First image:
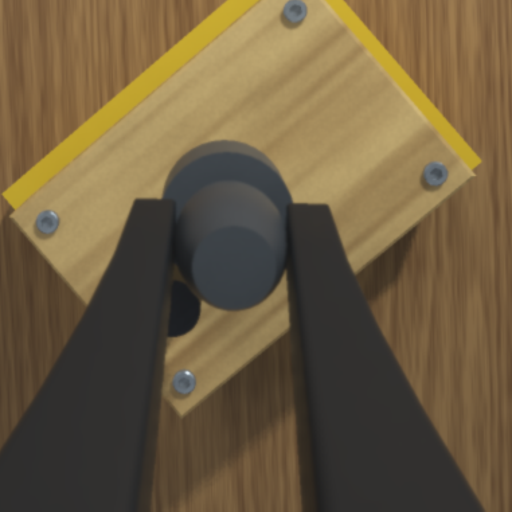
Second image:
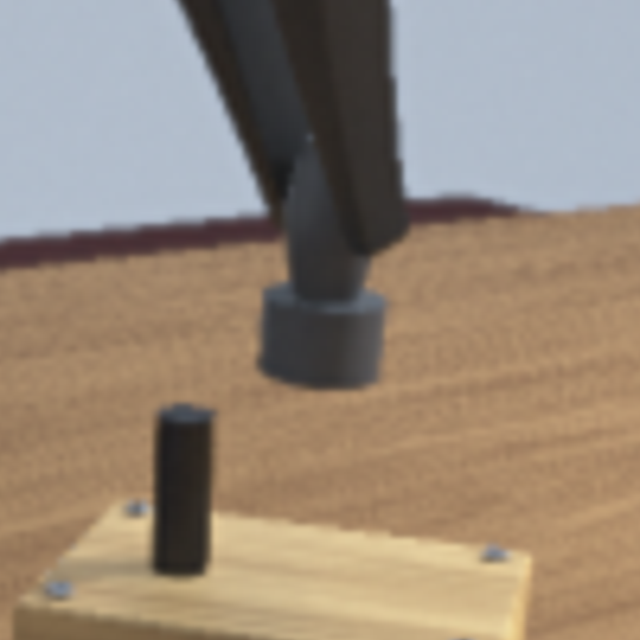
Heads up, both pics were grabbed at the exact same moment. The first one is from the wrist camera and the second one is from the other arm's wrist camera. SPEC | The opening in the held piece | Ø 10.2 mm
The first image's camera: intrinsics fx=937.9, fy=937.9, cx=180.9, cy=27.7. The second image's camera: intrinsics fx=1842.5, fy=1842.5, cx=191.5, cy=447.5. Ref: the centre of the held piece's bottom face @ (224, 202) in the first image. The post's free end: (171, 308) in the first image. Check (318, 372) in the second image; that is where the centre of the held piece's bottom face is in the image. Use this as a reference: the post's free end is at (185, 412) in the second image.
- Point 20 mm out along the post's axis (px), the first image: (162, 355)
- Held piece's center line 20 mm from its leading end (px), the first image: (229, 233)
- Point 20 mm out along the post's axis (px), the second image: (190, 286)
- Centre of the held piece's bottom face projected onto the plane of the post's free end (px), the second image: (315, 411)
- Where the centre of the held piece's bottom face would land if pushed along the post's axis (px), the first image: (224, 193)
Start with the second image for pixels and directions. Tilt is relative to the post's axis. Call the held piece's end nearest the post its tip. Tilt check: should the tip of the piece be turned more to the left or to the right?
right
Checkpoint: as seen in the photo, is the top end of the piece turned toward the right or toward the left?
right
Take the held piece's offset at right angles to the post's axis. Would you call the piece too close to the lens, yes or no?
No
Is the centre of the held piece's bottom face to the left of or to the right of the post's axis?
Right
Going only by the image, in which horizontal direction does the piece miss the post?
Rightward
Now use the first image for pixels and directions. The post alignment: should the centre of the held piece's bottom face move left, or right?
Left
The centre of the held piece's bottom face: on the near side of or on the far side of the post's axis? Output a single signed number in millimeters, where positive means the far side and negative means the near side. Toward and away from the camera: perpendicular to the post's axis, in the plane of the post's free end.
-19.8
